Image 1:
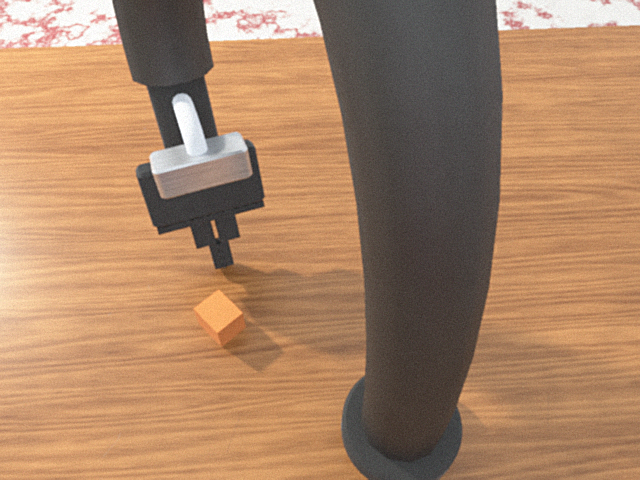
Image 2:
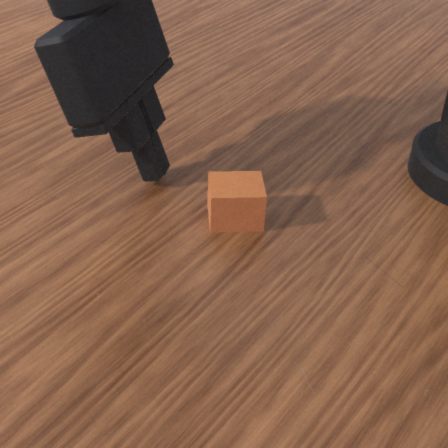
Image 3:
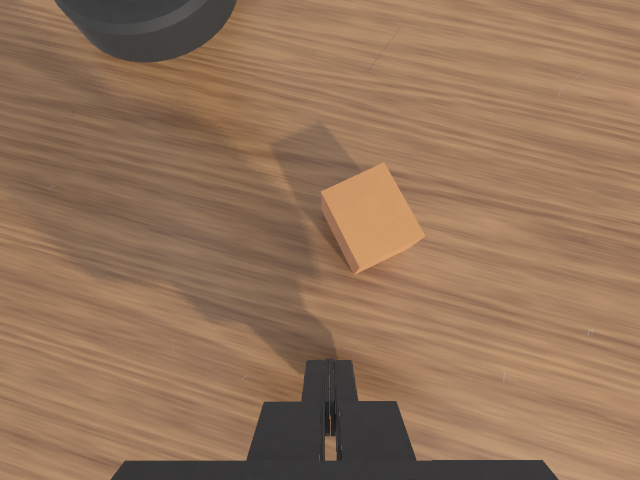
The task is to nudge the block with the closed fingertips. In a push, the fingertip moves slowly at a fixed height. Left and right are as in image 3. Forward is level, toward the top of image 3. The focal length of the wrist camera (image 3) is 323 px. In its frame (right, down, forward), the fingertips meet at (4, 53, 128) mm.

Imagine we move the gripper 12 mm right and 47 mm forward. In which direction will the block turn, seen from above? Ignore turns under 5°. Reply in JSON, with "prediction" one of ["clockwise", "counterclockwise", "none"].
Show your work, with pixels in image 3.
The push goes from (329, 372) to (357, 255).
In image 3, it goes mostly up.
The center of mass is at (368, 222). Projected to the push's height, it's at (365, 226).
The push's line passes through the center of mass.
Pushing up, through the center of mass, slides it with almost no turn.
Answer: {"prediction": "none"}
